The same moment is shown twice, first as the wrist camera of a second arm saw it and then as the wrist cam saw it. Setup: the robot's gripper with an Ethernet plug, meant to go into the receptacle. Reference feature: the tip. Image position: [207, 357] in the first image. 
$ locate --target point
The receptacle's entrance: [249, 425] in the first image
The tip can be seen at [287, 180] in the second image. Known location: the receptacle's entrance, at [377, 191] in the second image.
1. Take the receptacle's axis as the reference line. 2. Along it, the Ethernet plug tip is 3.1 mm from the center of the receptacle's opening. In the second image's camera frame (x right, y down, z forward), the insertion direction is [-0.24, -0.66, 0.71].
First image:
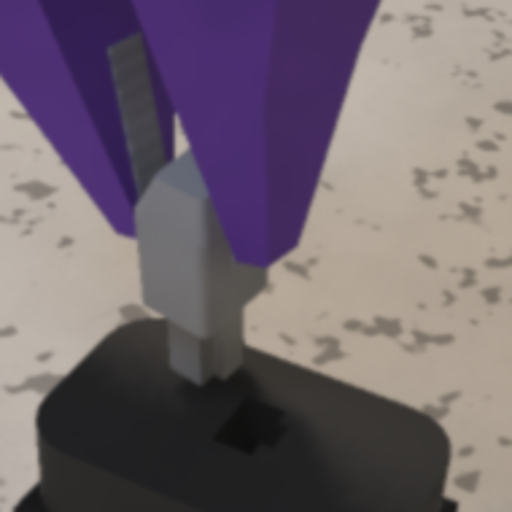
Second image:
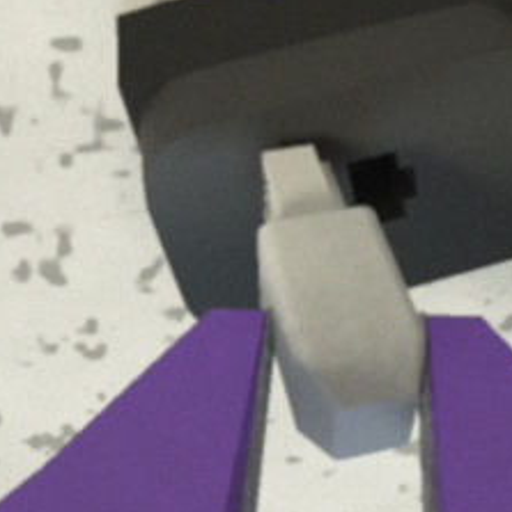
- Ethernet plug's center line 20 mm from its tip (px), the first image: [204, 271]
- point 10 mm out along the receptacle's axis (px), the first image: [252, 378]
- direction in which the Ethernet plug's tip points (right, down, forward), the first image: [-0.02, 0.63, 0.78]
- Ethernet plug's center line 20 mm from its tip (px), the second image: [324, 288]
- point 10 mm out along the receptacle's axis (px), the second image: [396, 231]
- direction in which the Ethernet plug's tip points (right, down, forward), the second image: [-0.28, -0.75, 0.60]
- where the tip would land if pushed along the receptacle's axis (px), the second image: [283, 168]
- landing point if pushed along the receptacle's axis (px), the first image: [207, 371]
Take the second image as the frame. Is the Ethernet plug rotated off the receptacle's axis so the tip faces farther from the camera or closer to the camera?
closer
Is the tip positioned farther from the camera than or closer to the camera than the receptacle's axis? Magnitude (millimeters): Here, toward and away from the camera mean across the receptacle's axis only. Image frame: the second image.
10.0 mm closer
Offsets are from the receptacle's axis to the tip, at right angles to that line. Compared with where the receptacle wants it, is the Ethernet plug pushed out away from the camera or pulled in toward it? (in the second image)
Pulled in
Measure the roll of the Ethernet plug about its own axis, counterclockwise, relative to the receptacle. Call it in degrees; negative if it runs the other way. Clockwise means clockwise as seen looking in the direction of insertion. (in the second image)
-10
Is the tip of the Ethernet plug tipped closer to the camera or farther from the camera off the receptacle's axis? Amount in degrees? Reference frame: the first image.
8° farther
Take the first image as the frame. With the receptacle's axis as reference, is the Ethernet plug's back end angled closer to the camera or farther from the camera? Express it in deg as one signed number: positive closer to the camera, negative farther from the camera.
8
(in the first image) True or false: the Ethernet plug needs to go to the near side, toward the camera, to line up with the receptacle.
True
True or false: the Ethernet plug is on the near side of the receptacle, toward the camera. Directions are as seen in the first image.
False
